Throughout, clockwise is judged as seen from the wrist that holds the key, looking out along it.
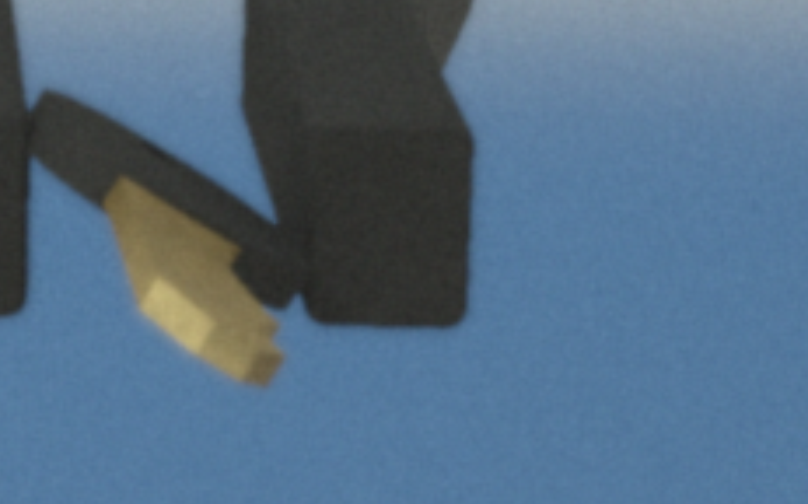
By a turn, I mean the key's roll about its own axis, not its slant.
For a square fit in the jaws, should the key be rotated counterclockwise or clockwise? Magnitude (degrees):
clockwise, 31°
